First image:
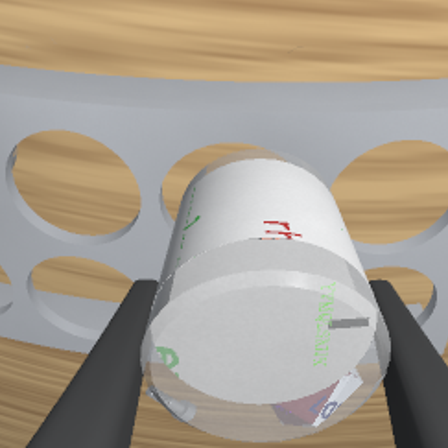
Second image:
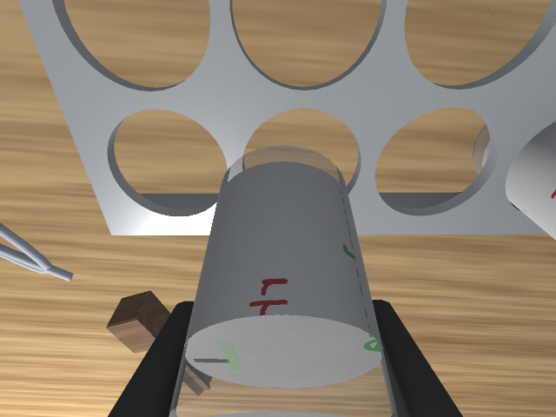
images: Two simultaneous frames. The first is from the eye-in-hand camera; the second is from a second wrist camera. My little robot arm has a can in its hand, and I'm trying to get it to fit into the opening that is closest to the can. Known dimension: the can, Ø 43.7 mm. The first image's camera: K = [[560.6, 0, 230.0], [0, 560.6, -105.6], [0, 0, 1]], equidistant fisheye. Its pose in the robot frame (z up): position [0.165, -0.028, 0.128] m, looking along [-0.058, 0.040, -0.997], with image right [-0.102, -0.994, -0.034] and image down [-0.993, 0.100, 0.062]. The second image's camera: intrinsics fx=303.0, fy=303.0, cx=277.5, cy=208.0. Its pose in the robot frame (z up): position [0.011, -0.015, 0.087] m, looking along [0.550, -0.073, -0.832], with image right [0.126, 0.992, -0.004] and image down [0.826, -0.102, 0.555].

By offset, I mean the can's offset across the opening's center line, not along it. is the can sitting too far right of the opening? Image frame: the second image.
no

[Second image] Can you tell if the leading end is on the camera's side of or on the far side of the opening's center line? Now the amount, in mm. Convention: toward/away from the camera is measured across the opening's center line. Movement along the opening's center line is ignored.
far side, 3.7 mm

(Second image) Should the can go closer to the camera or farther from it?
Closer

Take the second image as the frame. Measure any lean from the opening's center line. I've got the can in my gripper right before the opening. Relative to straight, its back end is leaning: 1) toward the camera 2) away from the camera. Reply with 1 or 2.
2

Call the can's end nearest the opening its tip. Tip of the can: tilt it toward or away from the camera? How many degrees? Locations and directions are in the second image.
Away, 11°
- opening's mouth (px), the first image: x=233, y=204
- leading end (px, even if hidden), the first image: x=257, y=216
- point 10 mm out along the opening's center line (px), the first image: x=232, y=223
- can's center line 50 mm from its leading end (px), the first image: x=263, y=315
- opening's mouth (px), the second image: x=301, y=168
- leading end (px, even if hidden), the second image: x=283, y=194
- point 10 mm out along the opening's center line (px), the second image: x=303, y=180
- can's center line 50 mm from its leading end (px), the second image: x=282, y=336
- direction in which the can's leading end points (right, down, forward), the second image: [0.01, -0.70, 0.71]
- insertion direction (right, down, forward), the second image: [0.00, -0.55, 0.83]
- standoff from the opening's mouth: 12.2 mm
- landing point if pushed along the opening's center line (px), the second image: x=282, y=178
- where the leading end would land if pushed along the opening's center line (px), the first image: x=257, y=193
